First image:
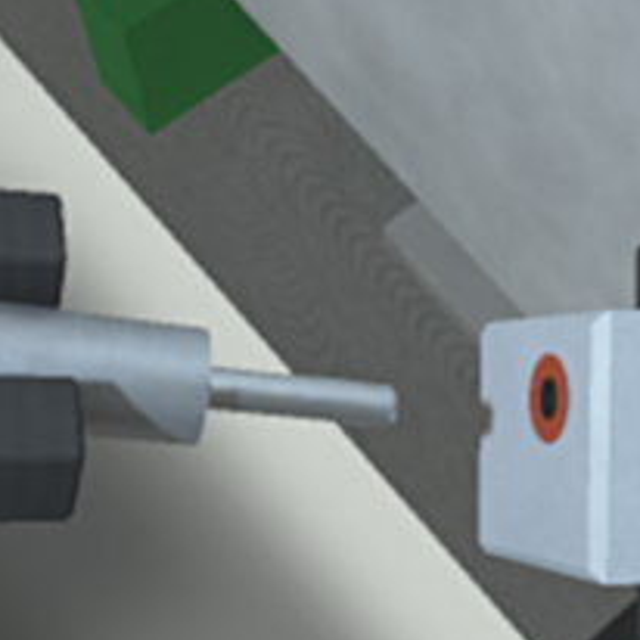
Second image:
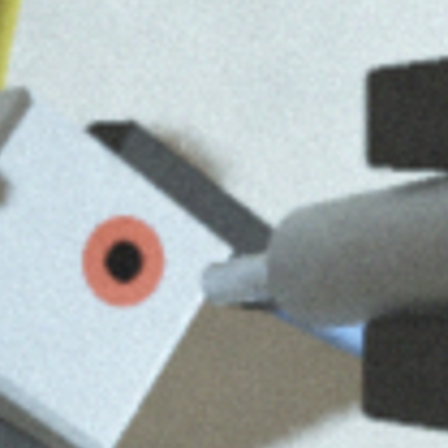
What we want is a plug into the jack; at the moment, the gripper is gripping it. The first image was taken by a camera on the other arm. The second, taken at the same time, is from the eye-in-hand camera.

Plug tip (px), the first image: [392, 407]
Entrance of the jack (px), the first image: [548, 398]
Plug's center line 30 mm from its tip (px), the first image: [59, 372]
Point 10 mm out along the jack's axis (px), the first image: [458, 397]
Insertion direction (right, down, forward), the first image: [0.90, -0.01, 0.43]
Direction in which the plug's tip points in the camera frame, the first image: [0.92, 0.09, 0.38]
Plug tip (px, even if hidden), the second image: [215, 284]
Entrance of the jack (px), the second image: [123, 261]
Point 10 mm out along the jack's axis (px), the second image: [169, 263]
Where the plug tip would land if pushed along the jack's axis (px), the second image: [132, 279]
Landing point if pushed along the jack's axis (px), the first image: [556, 408]
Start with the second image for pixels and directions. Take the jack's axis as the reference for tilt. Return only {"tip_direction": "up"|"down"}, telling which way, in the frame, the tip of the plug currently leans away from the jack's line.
{"tip_direction": "down"}
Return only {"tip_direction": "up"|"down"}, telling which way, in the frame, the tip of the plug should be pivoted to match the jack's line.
{"tip_direction": "up"}
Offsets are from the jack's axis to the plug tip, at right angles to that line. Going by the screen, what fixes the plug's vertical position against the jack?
Bring it higher
